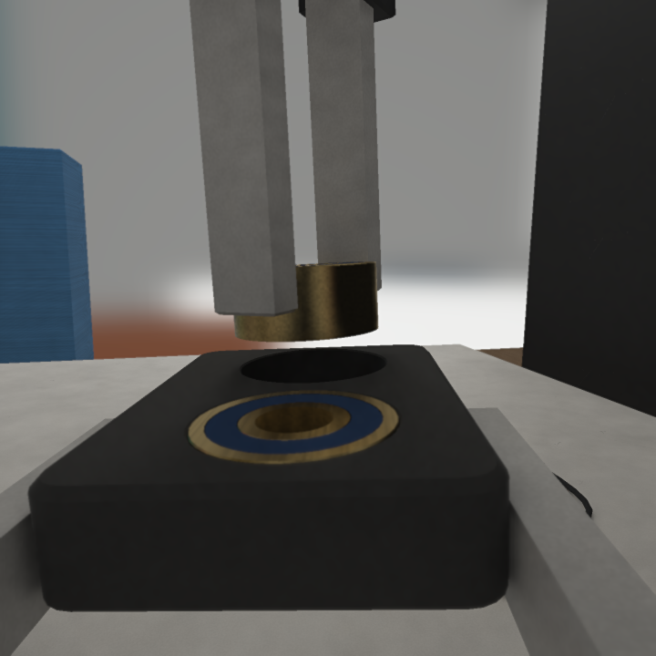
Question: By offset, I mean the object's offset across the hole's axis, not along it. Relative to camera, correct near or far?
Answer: Near

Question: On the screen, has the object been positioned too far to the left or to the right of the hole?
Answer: It has been positioned too far to the left.

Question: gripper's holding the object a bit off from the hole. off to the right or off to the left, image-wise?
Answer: to the left
